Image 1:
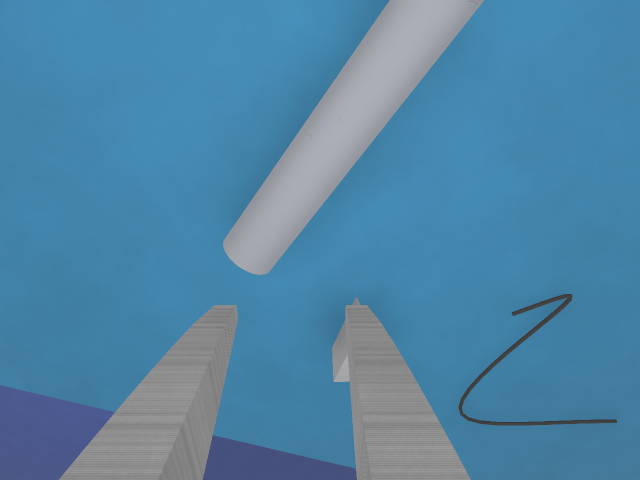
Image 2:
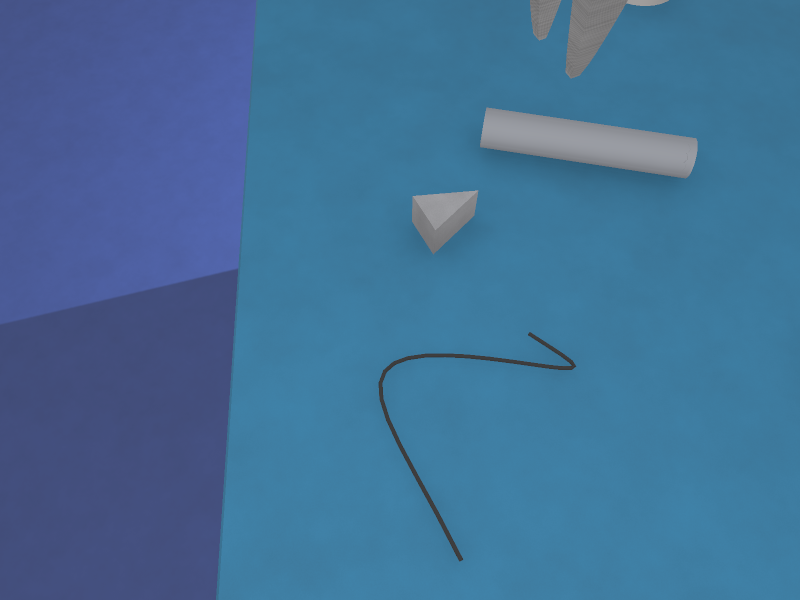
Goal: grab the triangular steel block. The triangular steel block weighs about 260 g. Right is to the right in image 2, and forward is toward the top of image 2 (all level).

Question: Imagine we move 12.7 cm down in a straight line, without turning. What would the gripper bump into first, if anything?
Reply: The plastic rod
